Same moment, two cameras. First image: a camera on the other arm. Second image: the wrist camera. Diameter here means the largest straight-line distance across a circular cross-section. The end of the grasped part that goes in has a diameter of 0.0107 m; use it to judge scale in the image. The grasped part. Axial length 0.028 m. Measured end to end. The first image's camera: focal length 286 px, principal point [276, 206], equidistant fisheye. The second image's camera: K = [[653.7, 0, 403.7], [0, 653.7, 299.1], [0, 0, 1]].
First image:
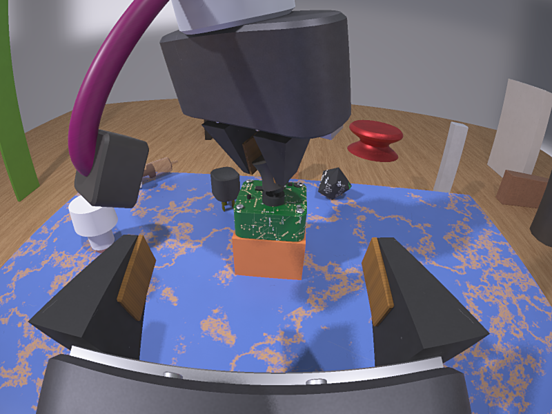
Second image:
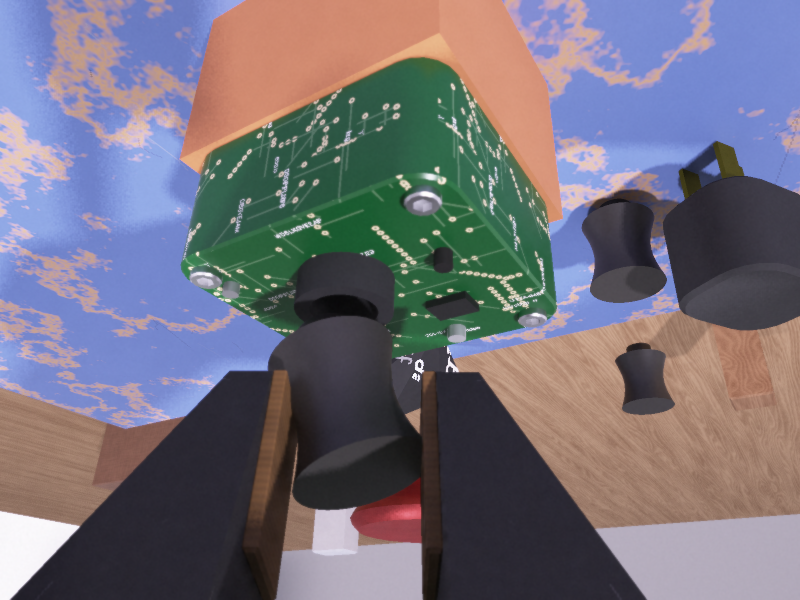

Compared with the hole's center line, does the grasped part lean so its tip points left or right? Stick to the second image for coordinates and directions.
left

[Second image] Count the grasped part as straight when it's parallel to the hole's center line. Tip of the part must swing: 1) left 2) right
2

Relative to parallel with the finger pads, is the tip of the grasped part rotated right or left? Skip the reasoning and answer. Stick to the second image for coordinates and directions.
left

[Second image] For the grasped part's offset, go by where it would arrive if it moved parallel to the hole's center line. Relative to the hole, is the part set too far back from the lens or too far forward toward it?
Too far back from the lens, 2.0 mm.

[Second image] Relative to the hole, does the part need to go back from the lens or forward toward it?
Forward toward the lens, 2.0 mm.

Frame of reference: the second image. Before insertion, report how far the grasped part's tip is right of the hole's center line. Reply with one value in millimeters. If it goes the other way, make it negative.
-3.1

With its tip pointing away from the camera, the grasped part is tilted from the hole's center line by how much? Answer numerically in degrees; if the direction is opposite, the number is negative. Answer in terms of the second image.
13

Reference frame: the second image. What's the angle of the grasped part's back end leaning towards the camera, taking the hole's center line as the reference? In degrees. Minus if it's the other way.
13
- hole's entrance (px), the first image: [273, 193]
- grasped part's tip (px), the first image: [278, 190]
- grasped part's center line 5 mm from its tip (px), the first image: [276, 184]
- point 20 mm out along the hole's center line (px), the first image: [274, 170]
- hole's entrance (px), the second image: [344, 311]
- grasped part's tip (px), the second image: [324, 331]
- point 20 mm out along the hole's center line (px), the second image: [335, 420]
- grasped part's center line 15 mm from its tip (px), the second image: [344, 402]
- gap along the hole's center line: 3.4 mm
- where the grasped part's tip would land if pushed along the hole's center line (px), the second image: [325, 315]
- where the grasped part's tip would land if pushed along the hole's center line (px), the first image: [278, 193]

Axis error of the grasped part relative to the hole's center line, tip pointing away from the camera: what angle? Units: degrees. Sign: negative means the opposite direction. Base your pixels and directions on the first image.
-2

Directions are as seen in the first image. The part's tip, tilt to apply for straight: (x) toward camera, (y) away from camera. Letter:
y
